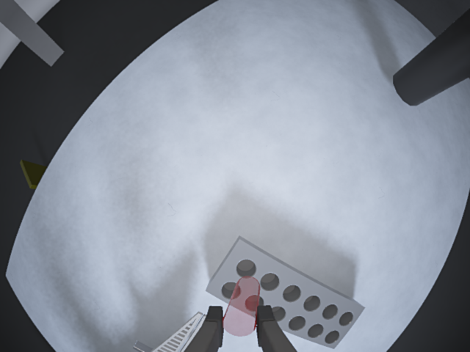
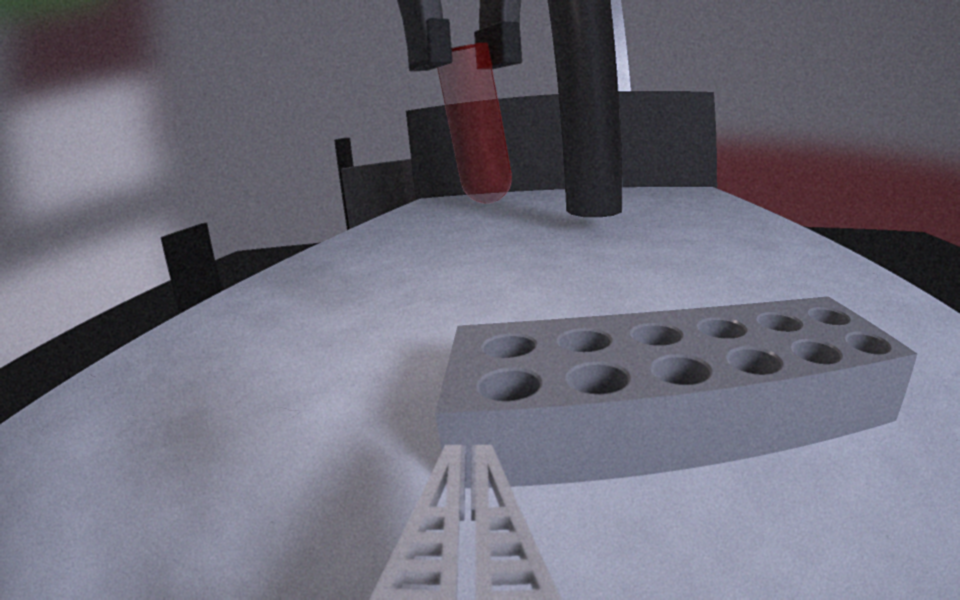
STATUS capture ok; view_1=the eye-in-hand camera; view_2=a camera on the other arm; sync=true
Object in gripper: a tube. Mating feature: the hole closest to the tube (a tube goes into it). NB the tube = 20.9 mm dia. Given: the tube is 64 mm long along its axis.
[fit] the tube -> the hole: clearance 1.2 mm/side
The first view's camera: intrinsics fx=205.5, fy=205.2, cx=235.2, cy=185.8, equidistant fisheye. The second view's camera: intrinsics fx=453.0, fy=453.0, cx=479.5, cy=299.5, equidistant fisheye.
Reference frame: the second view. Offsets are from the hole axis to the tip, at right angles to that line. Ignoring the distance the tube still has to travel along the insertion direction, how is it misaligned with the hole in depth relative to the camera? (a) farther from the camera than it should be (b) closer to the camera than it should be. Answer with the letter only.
a
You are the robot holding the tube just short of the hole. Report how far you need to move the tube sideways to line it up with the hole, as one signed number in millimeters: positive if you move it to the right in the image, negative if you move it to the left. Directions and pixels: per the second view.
+2.8 mm
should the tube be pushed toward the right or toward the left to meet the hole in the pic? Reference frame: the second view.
toward the right
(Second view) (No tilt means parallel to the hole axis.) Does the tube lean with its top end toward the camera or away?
toward
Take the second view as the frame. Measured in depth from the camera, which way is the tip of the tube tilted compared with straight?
Away from the camera
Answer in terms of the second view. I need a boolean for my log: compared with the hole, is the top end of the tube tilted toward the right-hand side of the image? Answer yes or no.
no
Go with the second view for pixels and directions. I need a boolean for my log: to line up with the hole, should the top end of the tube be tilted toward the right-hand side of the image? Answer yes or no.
yes
